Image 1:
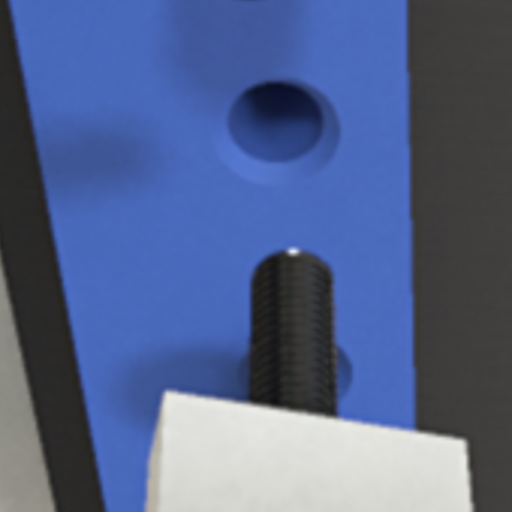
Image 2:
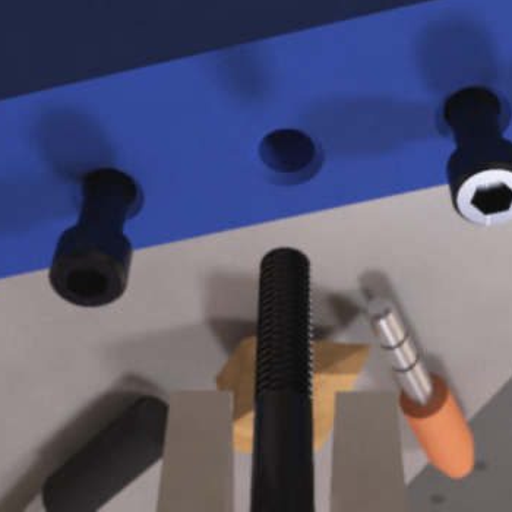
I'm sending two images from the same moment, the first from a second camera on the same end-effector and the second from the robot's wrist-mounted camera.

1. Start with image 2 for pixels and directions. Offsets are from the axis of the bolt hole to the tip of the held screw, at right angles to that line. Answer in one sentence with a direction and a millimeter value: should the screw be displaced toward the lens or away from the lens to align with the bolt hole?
It should be displaced 1.2 mm toward the lens.
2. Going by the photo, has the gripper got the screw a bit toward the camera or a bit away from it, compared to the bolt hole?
A bit away from the camera, 1.2 mm.
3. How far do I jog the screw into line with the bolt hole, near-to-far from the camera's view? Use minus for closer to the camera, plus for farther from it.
-1.2 mm
